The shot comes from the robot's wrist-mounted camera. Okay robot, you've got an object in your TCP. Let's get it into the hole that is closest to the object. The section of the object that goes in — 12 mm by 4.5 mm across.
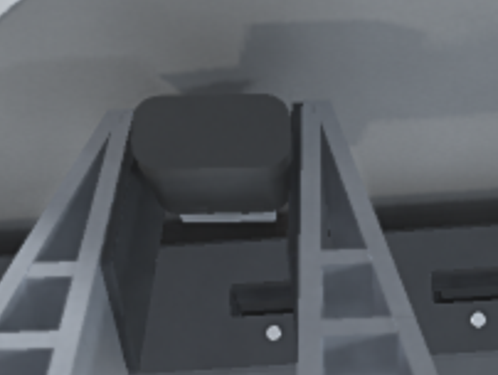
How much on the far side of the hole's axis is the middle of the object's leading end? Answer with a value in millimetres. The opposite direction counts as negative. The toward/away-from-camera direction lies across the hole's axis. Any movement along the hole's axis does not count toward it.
7.0
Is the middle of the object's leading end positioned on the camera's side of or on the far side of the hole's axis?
Far side
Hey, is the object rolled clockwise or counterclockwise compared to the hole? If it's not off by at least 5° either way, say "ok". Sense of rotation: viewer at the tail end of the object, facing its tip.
ok
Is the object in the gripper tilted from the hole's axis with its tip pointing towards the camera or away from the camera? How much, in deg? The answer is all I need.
8° away
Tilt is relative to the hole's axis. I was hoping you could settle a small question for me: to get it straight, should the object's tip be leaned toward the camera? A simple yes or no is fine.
Yes
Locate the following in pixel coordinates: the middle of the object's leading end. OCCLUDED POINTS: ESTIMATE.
(229, 204)
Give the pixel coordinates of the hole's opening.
(272, 297)
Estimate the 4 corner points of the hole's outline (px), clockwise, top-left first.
(229, 284), (313, 278), (315, 311), (230, 317)
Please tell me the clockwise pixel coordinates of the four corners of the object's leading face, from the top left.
(182, 189), (275, 187), (276, 221), (182, 223)
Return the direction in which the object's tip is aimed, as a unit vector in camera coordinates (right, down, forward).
[-0.03, 0.24, 0.97]
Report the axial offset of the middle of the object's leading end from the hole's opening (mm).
23.8
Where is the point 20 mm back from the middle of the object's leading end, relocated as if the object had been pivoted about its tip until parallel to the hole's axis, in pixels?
(212, 144)
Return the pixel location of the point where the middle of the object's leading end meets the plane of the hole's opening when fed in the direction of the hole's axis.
(244, 258)
